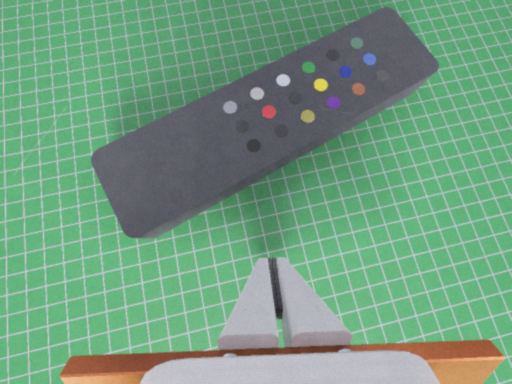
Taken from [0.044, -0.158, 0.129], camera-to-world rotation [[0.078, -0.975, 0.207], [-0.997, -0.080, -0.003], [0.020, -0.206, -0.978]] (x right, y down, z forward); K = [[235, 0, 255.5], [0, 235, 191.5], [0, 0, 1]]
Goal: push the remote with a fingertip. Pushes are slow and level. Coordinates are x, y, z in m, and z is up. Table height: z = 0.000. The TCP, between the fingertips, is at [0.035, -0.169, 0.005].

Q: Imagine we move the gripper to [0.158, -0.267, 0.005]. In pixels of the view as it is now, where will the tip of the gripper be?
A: [442, 67]

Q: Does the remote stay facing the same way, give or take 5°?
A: Yes

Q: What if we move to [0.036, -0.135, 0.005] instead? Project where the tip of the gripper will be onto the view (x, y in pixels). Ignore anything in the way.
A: [206, 254]
